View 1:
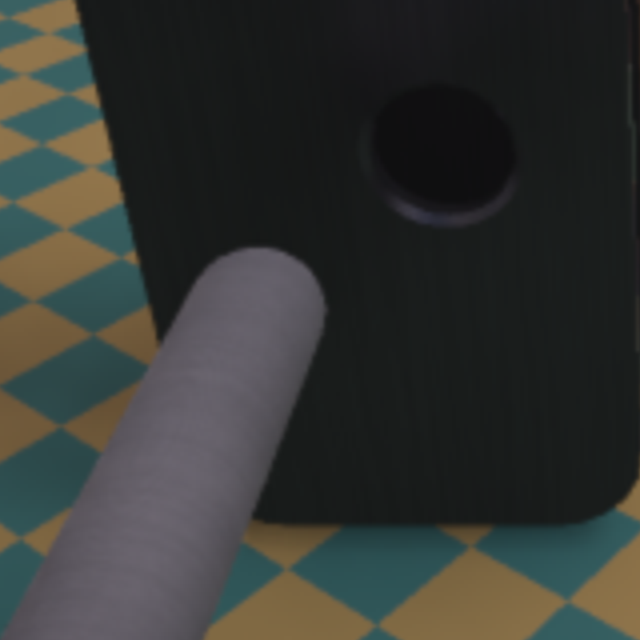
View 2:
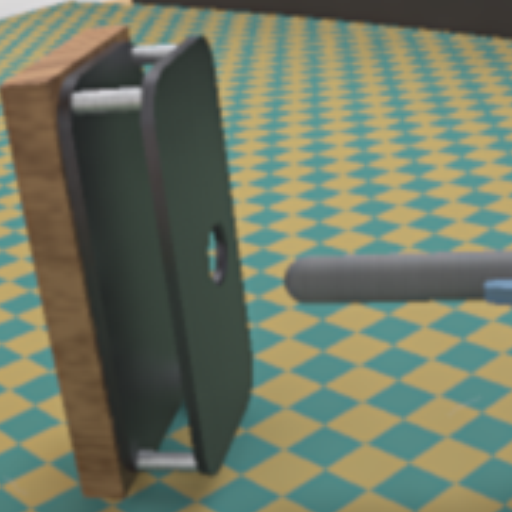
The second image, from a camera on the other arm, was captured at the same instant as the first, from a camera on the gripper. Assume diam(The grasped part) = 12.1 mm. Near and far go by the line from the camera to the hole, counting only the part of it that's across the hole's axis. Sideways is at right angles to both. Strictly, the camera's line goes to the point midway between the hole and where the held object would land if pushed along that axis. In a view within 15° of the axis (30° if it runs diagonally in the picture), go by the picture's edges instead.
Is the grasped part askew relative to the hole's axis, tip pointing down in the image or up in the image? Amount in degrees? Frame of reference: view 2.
Down, 1 degree
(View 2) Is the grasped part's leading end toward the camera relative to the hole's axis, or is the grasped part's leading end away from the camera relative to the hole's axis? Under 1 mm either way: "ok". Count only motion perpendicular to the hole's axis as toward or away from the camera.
Toward
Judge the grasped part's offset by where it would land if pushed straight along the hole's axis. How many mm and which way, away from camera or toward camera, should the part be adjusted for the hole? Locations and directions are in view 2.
10.7 mm away from the camera.
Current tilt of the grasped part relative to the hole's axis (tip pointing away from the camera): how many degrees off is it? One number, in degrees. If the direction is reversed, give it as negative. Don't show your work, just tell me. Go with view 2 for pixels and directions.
-1
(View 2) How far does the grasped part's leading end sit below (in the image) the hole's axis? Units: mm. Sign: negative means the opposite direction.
7.4
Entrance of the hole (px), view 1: (440, 156)
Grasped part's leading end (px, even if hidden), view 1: (273, 278)
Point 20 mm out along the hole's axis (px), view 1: (404, 257)
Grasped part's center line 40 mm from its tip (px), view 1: (130, 587)
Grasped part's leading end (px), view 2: (284, 281)
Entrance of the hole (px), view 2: (218, 253)
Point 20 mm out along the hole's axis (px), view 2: (293, 251)
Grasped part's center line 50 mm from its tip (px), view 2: (485, 275)
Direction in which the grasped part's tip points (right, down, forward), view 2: [-0.96, 0.03, 0.29]
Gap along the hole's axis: 20.0 mm
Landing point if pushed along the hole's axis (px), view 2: (207, 282)
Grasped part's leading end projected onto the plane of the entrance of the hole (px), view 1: (323, 176)
